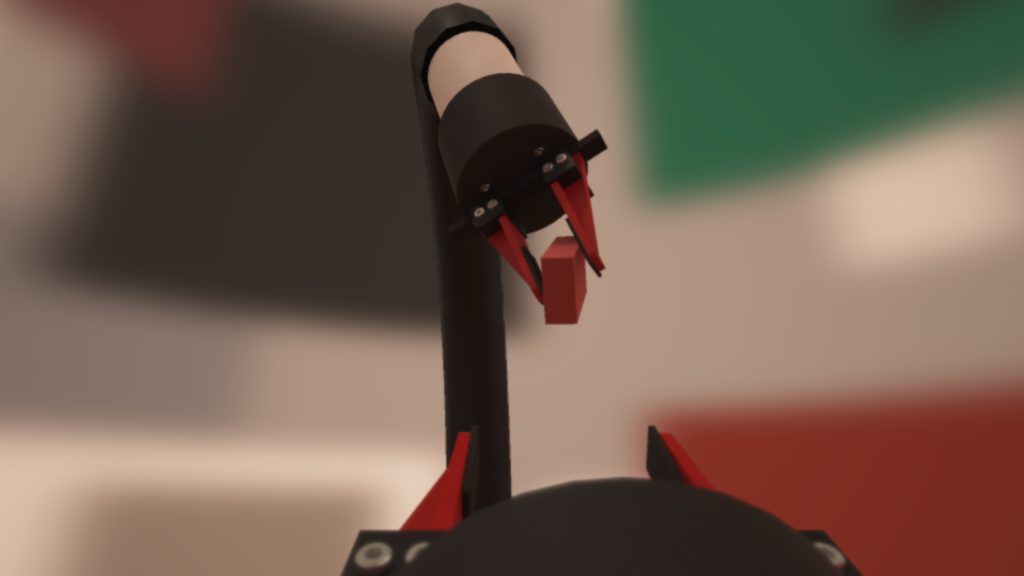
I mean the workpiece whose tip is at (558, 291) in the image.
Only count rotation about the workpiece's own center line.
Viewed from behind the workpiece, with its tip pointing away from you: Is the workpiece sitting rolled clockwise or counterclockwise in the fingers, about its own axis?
Counterclockwise
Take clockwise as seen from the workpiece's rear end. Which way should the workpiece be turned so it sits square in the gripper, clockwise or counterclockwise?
Clockwise
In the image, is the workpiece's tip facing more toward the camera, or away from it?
Toward
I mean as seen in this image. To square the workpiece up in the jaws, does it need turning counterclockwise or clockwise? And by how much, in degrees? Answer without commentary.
29° counterclockwise
